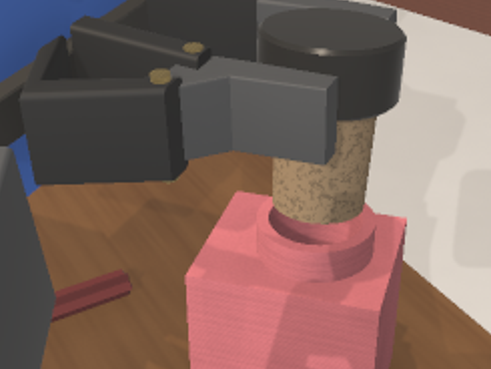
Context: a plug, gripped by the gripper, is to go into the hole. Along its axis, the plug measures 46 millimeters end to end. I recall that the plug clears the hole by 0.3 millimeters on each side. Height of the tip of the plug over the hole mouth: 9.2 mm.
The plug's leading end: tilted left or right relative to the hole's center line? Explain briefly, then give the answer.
Leading end at (318, 202)
30 mm back along its center line: (326, 93)
If it were straight, that would be at (322, 97)
The difference has a component of 3.9 px right
At about 4.12 px/mm, that's 3.9 / 4.12 = 0.9 mm
Its upper end leans asin(0.9 / 30) = 2° that way, so its leading end points left
Answer: Left

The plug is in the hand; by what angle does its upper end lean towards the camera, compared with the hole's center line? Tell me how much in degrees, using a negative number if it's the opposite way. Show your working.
If it were straight, the plug would be seen about 58° from end-on
It's seen about 63° from end-on
Its upper end leans 63 - 58 = 5° farther from the camera, so its leading end points closer to the camera
Answer: -5

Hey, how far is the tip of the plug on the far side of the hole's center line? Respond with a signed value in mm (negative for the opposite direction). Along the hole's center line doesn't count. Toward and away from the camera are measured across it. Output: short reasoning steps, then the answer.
Leading end at (318, 202), hole at (315, 217)
Gap along the axis ≈ 9.2 mm
Pushed straight in, it lands at (316, 231)
Its miss has a component of 13.3 px closer to the camera
Scale that way ≈ 2.07 px/mm
Offset = 13.3 / 2.07 = 6.4 mm
Answer: -6.4
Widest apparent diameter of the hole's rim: 95 px
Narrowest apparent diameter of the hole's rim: 52 px
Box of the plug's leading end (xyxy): [272, 181, 363, 224]
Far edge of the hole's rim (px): (317, 192)
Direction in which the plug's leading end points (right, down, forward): [-0.04, 0.88, 0.48]
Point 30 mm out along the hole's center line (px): (320, 119)
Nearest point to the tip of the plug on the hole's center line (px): (317, 189)
